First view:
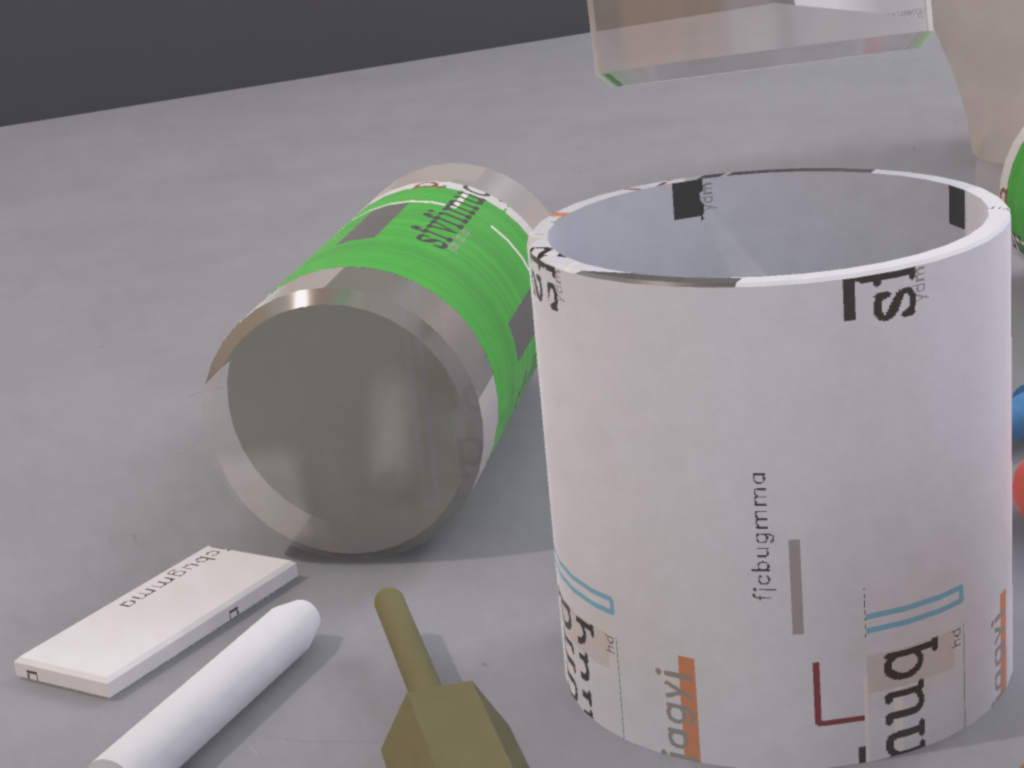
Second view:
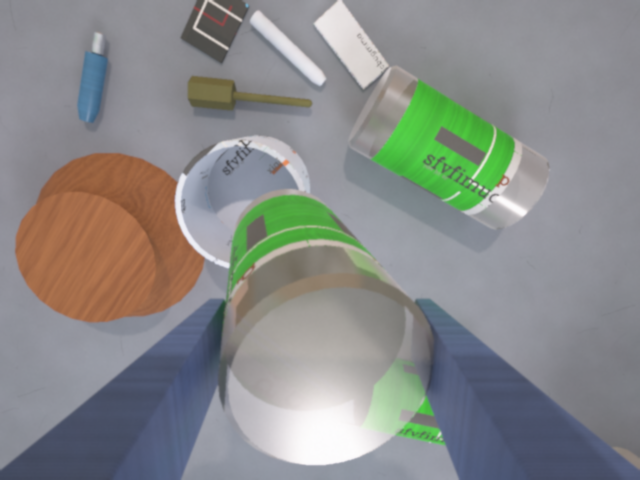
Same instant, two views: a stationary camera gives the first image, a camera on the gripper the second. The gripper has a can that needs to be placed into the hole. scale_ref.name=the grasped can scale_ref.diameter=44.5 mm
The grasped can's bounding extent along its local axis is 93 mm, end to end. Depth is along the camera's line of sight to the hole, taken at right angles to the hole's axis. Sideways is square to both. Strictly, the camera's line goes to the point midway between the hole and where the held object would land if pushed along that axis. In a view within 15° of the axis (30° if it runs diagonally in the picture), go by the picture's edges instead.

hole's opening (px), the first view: [764, 218]
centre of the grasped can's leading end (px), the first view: [763, 68]
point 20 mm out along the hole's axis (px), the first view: [756, 55]
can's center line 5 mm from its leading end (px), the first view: [759, 30]
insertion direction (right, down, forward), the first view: [0.09, 0.95, 0.31]
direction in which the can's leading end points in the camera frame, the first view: [0.12, 0.98, 0.15]
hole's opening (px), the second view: [241, 208]
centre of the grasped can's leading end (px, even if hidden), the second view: [287, 241]
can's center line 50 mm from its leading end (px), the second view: [303, 291]
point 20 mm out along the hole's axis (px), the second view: [232, 218]
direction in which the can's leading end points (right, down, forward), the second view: [-0.18, -0.29, 0.94]
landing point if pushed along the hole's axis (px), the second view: [289, 232]
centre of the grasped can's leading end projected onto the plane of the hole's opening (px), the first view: [768, 177]
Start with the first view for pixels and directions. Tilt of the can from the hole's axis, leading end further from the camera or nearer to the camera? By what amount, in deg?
nearer, 9 degrees
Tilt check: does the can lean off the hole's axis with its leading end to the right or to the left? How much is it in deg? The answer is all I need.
right, 3 degrees
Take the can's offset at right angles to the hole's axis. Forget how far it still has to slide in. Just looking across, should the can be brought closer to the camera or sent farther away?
closer
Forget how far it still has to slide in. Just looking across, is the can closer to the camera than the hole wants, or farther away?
farther away
